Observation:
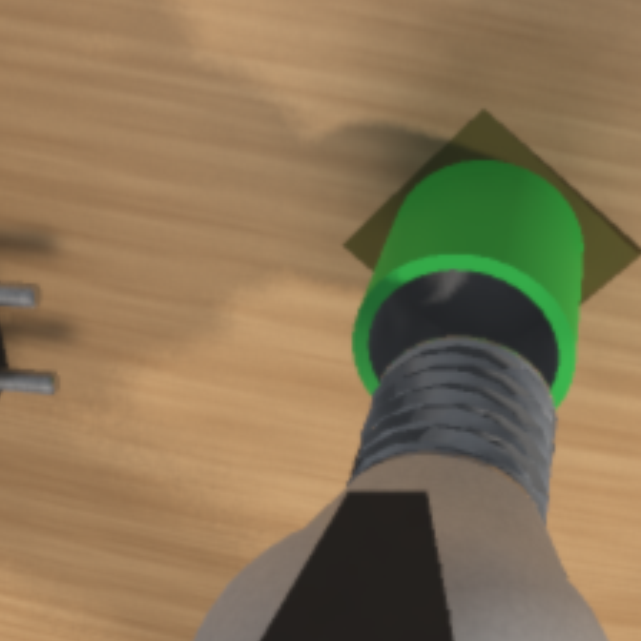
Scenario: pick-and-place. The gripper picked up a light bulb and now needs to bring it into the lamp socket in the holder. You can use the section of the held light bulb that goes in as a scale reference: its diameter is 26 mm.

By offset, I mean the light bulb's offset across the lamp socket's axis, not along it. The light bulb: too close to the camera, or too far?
Too far
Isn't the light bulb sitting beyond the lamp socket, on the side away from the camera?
Yes
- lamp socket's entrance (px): (462, 354)
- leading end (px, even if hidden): (465, 408)
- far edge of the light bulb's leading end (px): (452, 469)
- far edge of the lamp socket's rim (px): (446, 429)
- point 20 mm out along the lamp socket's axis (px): (443, 438)
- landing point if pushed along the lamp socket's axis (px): (471, 382)
